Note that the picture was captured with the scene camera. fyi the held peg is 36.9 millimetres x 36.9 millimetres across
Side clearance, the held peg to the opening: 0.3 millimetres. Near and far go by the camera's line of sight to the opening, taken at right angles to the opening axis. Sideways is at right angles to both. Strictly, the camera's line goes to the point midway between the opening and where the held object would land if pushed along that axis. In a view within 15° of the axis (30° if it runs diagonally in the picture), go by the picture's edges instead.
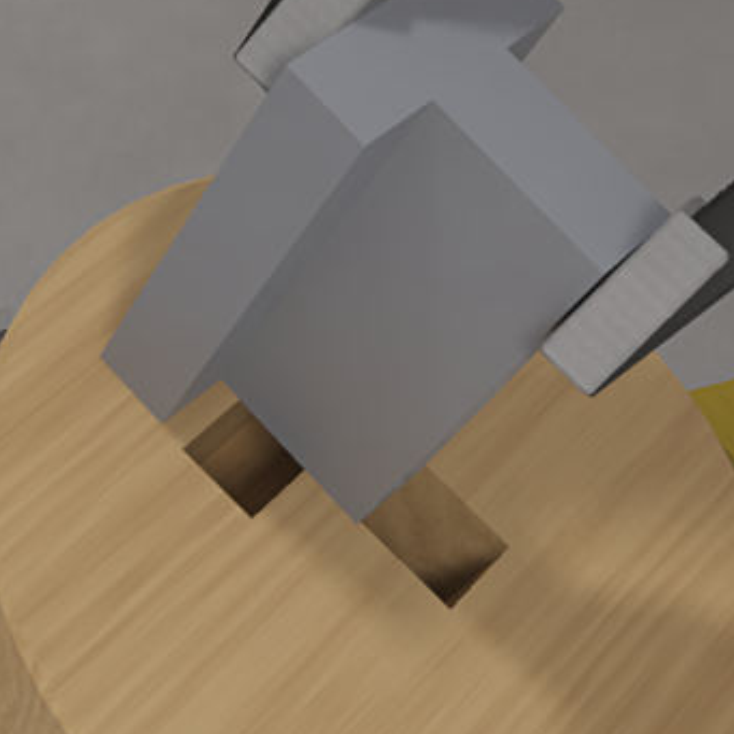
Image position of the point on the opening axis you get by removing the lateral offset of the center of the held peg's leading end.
[375, 473]

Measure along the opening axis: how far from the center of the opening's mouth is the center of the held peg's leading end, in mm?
0.3 mm

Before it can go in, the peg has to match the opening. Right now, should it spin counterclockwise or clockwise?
counterclockwise

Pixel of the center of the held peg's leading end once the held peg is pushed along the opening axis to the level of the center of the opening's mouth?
[289, 393]

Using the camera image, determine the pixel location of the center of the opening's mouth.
[374, 474]

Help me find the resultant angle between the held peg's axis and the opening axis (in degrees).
0°
